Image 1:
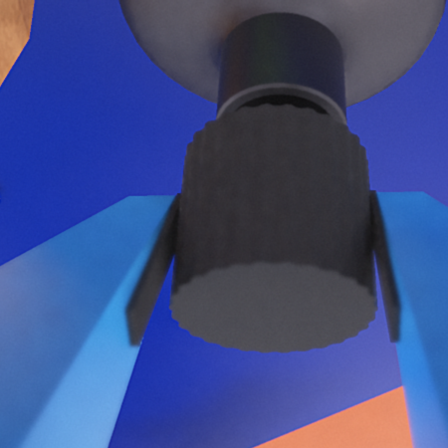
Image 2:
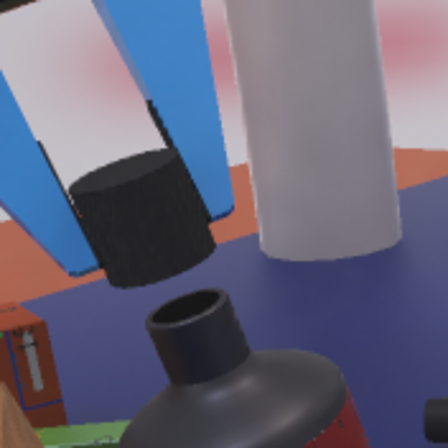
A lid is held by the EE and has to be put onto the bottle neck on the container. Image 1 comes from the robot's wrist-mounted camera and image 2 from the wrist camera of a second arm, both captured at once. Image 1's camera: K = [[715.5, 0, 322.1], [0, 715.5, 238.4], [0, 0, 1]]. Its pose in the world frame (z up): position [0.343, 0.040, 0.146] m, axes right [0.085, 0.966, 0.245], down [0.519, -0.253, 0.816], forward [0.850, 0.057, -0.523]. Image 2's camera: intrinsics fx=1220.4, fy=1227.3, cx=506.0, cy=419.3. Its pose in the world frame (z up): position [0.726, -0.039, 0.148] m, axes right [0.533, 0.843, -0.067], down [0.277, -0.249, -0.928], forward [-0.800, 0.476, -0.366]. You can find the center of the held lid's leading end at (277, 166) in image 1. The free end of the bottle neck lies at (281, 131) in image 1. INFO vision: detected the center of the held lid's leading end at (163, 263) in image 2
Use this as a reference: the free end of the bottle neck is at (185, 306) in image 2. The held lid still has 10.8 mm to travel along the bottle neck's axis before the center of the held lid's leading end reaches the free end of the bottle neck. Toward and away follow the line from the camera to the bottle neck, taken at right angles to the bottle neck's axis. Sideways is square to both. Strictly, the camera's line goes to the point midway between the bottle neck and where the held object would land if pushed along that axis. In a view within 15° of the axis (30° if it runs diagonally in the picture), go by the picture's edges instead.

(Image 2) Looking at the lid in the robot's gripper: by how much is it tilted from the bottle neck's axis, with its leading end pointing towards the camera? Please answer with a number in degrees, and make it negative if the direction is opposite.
0.0

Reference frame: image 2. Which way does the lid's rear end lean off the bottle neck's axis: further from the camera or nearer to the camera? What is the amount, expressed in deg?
0.0°

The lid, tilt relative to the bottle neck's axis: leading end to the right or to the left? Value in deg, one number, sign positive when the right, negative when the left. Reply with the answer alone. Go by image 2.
0.0

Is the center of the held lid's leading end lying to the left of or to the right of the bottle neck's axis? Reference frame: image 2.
Left

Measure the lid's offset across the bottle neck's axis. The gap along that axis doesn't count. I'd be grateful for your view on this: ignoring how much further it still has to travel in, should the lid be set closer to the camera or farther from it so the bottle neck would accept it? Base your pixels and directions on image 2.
closer
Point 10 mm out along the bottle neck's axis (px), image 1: (280, 180)
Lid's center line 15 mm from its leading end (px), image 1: (275, 251)
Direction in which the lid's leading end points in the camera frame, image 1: [-0.02, -0.85, 0.52]
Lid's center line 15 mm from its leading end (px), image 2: (139, 207)
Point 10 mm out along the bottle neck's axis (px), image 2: (170, 270)
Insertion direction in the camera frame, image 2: [0.26, 0.85, 0.46]
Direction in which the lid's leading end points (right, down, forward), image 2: [0.26, 0.85, 0.46]
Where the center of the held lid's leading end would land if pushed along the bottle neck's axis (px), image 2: (180, 302)
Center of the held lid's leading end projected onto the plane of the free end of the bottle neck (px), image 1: (278, 111)
